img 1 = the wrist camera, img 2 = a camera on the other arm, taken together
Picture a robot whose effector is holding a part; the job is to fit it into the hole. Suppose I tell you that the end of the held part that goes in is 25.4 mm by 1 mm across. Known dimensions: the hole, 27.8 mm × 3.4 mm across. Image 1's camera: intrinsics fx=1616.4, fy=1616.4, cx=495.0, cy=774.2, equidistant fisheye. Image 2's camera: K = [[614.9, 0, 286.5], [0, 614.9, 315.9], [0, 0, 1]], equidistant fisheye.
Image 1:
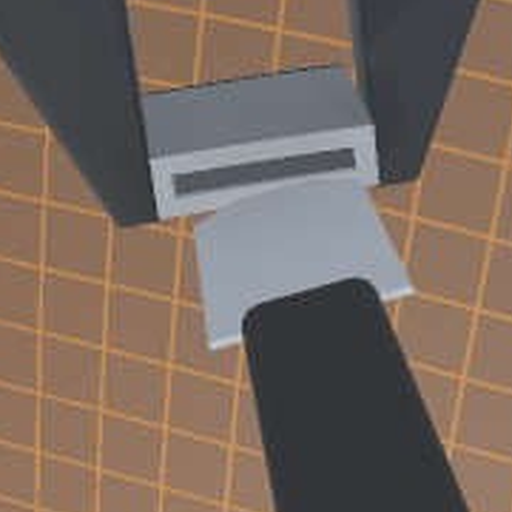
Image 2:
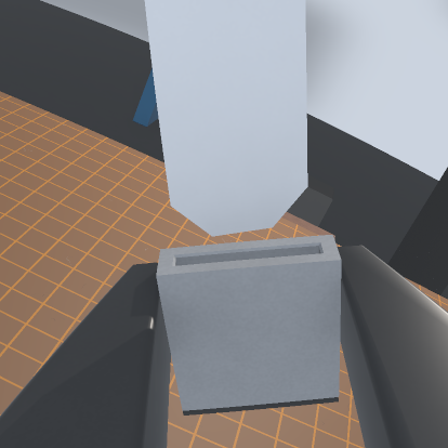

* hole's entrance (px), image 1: (265, 171)
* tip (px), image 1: (273, 190)
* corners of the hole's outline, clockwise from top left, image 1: (174, 175), (354, 147), (356, 167), (177, 196)
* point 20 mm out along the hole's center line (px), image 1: (278, 216)
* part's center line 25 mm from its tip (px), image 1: (288, 239)
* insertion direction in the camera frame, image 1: [-0.21, -0.64, 0.73]
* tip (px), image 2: (242, 231)
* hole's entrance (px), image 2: (247, 253)
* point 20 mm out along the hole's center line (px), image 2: (239, 155)
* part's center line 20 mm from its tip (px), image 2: (235, 134)
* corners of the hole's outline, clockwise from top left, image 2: (175, 255), (318, 243), (321, 252), (174, 264)
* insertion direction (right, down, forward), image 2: [0.04, 0.81, 0.59]
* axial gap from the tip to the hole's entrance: 3.9 mm
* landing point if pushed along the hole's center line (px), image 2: (243, 249)
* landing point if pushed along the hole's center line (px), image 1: (271, 182)
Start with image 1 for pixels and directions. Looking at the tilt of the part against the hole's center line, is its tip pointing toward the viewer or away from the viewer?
away
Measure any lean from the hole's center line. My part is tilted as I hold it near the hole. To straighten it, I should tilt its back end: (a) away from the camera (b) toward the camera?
a
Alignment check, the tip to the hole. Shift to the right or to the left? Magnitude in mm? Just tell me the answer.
0.4 mm left
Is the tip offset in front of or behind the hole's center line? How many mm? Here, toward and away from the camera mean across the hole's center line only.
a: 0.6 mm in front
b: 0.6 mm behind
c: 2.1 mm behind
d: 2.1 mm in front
c
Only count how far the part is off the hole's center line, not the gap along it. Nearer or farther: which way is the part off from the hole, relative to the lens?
Farther
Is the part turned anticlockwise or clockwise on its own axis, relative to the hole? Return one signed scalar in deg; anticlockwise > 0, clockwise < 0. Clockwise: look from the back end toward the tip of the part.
7
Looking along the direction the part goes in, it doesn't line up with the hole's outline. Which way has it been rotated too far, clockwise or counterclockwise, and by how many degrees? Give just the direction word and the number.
counterclockwise 7
